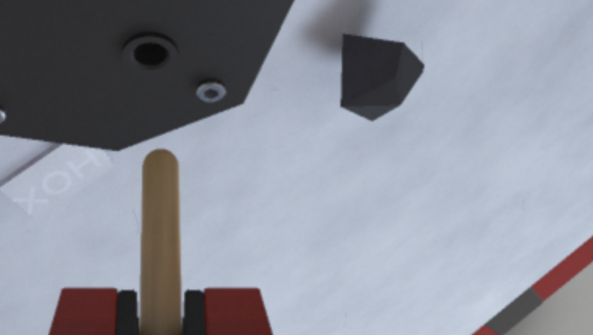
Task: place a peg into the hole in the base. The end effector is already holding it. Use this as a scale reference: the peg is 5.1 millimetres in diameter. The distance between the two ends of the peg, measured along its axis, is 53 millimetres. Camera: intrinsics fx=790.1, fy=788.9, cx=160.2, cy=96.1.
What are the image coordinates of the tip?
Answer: (160, 152)
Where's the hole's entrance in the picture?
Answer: (150, 56)
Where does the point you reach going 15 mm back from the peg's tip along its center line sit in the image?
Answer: (160, 247)
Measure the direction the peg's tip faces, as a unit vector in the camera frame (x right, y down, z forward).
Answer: [0.00, -0.76, 0.65]
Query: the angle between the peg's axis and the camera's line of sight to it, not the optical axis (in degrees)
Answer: 54
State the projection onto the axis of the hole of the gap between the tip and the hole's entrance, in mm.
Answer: 20.6
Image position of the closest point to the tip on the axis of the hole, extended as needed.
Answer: (148, 162)
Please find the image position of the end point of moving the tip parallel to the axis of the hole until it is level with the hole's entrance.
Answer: (160, 46)
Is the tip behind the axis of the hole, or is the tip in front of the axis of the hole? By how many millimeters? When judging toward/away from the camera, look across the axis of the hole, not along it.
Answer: 2.3 mm in front
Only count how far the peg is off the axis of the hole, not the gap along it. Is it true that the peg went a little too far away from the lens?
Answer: No
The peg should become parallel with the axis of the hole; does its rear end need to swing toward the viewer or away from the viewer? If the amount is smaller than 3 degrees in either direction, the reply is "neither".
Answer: neither
